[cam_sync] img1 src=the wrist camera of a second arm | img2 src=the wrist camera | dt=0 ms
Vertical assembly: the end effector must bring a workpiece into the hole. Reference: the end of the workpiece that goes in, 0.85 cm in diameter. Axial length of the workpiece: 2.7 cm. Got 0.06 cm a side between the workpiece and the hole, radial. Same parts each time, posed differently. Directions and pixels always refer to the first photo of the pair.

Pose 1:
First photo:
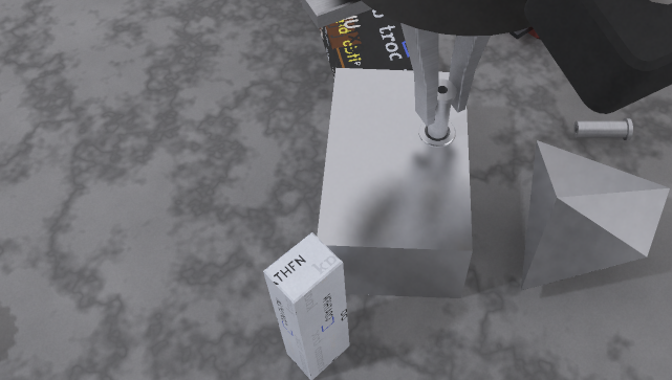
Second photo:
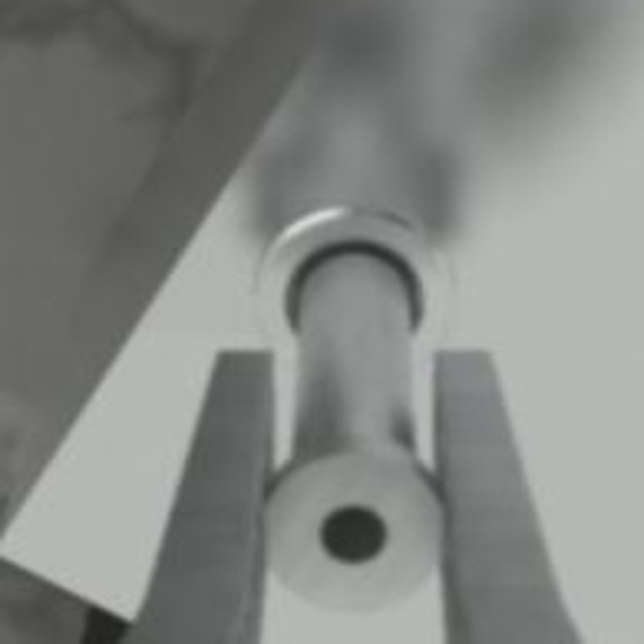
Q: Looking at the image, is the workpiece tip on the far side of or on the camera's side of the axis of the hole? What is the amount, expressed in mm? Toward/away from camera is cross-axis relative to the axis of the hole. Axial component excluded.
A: 0.0 mm

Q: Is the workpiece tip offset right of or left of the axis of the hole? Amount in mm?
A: 0.0 mm
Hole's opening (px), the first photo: (437, 130)

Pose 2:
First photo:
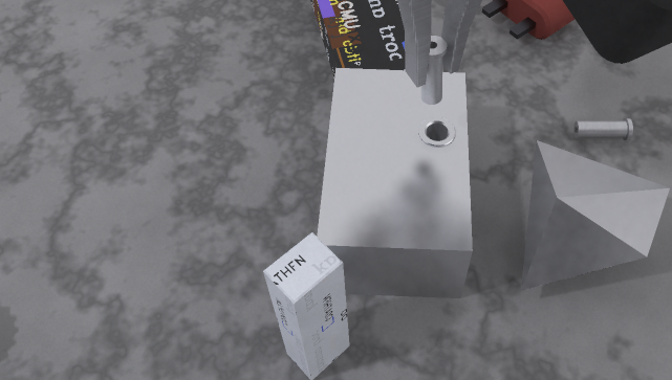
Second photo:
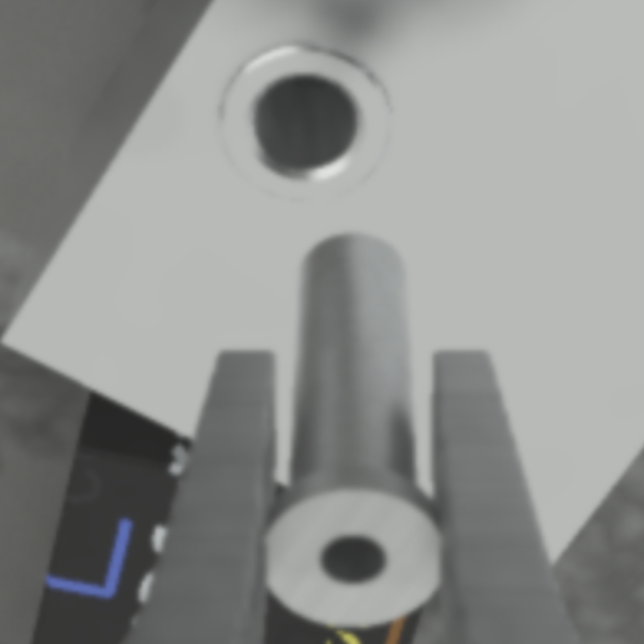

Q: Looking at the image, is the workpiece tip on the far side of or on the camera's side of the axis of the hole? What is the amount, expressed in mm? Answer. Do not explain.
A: Camera's side, 2.2 mm

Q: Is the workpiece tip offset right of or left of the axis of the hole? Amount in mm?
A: Left, 3.9 mm
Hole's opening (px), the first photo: (437, 130)

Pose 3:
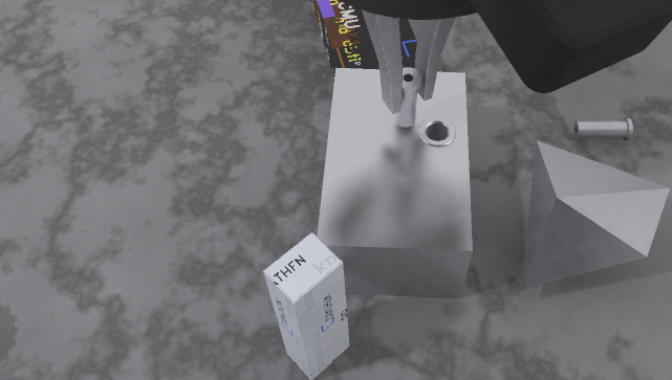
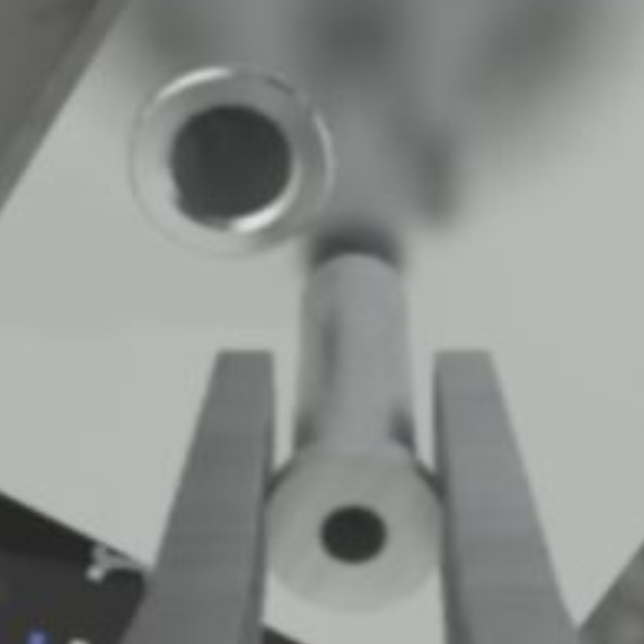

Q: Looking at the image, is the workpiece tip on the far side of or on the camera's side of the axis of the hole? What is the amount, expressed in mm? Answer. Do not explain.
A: Far side, 3.5 mm

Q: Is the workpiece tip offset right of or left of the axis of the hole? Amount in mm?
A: Left, 14.2 mm
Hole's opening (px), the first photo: (437, 130)

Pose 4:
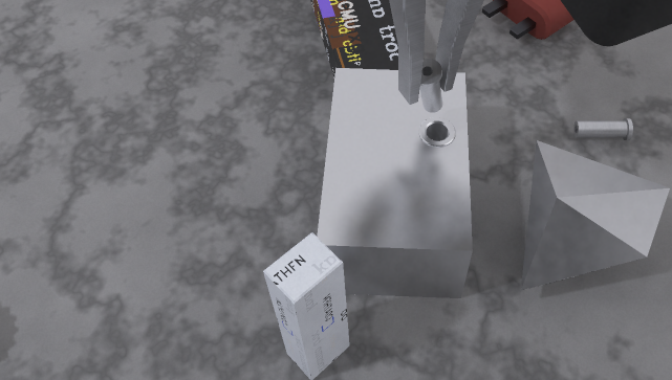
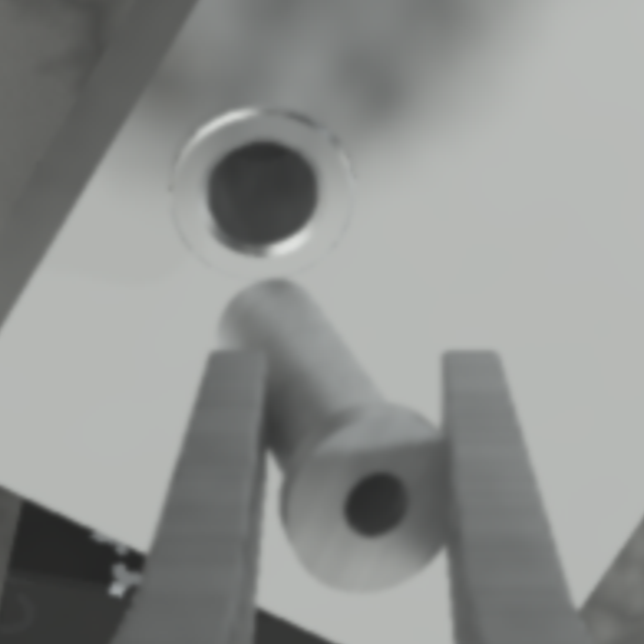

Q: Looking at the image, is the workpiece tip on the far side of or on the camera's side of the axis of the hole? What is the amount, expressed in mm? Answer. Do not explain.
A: Far side, 3.7 mm

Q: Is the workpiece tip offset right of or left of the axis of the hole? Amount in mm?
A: Left, 3.2 mm
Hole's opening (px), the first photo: (437, 130)
